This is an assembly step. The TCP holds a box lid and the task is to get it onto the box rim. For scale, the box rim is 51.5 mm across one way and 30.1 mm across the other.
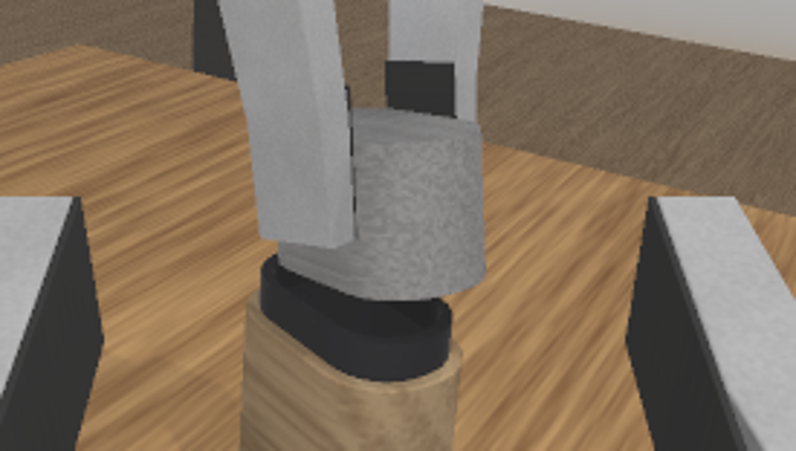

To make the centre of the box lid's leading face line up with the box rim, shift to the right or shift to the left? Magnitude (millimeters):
left, 5.1 mm

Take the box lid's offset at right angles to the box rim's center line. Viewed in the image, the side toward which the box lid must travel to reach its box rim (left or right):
Left

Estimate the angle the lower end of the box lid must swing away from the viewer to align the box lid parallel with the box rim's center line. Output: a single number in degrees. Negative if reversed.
9.4

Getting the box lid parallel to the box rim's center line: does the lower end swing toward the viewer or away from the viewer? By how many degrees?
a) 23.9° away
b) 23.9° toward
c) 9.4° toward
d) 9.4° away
d

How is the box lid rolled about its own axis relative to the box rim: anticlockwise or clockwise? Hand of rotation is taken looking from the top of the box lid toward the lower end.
clockwise

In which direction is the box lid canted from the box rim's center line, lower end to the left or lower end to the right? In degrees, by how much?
right, 7.2°

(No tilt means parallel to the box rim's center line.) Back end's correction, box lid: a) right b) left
a

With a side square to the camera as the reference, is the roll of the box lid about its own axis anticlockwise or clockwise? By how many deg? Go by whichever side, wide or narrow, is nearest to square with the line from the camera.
anticlockwise, 34.7°

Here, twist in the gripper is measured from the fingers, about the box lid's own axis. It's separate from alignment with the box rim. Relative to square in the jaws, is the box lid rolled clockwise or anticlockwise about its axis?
clockwise

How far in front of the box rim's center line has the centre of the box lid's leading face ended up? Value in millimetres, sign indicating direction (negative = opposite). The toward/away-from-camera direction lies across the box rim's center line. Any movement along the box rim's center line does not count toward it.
-1.5

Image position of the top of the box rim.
[354, 290]

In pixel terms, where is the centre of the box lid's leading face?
[378, 266]

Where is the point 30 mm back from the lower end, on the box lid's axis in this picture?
[372, 138]

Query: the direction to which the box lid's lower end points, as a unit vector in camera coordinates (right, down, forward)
[0.05, 0.99, 0.14]

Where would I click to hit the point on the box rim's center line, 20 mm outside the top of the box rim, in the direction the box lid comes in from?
[360, 210]

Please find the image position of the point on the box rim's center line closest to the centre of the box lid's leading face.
[356, 267]

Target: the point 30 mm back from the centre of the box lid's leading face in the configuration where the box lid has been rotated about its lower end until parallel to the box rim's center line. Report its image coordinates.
[388, 144]

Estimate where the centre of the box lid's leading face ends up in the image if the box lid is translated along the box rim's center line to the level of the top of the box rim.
[376, 289]
